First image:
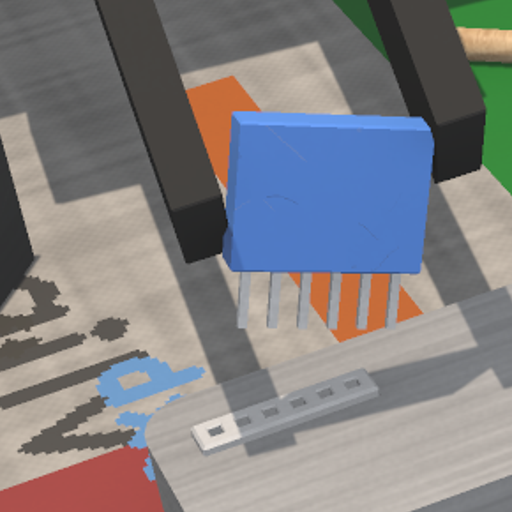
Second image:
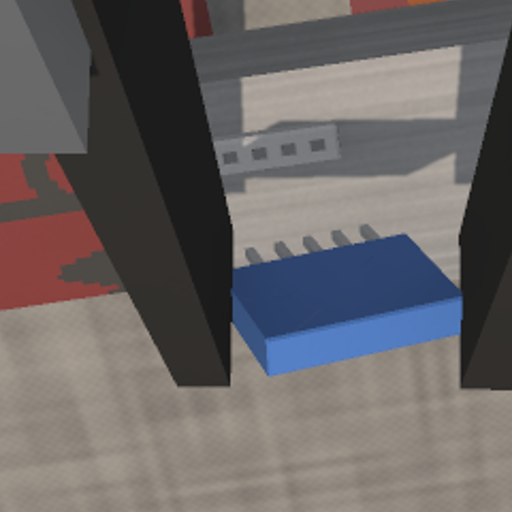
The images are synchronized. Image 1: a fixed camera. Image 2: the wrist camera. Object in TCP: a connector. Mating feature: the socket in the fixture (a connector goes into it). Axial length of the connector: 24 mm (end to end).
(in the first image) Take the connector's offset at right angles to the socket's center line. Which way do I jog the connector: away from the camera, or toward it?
away
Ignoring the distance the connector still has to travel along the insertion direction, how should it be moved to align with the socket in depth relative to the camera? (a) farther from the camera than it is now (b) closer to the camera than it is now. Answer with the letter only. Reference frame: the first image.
a
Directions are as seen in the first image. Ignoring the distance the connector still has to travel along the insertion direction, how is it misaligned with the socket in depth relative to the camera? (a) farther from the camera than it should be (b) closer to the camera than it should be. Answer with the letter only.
b
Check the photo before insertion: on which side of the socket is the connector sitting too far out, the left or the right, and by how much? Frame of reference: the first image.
The right, 5.4 mm
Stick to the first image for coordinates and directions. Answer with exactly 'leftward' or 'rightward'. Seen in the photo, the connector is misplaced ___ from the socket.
rightward
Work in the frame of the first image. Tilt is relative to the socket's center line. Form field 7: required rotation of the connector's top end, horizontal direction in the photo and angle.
Left, 15°
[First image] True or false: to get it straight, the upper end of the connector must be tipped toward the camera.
True
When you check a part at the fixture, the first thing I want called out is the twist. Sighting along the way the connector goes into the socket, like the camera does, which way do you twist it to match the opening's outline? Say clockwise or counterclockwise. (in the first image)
counterclockwise
